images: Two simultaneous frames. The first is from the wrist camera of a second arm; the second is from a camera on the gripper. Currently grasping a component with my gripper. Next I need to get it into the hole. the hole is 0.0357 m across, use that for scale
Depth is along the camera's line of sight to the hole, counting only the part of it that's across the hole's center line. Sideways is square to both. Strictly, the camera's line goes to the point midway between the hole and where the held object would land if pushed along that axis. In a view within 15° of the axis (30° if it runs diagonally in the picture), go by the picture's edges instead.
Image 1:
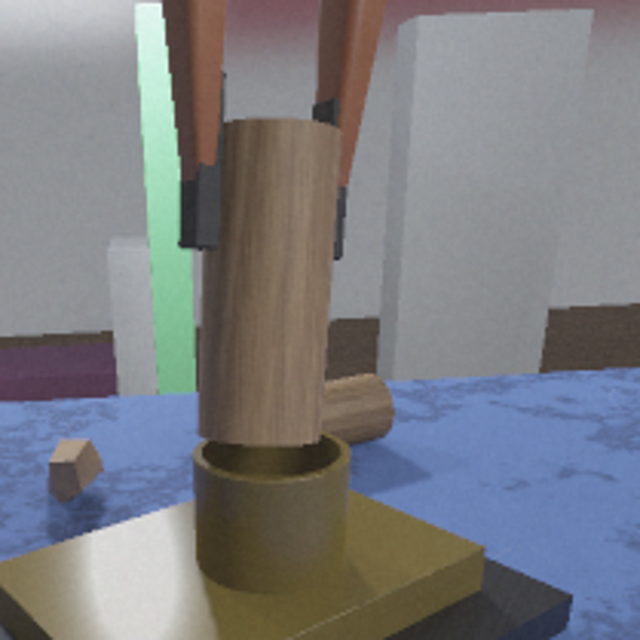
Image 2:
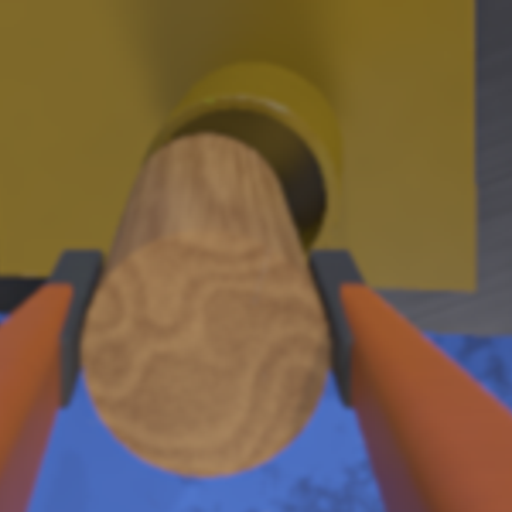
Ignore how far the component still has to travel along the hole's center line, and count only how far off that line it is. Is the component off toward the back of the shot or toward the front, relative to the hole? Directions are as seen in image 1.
Toward the front
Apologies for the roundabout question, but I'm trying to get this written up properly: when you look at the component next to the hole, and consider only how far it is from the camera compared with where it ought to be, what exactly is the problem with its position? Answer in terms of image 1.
It's too close to the camera
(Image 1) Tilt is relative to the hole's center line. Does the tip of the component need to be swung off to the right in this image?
Yes.
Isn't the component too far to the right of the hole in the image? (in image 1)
No
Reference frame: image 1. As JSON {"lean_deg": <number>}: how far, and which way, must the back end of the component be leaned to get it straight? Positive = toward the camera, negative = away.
{"lean_deg": 11}
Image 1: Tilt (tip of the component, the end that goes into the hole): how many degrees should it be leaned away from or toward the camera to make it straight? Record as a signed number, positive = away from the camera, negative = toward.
11°
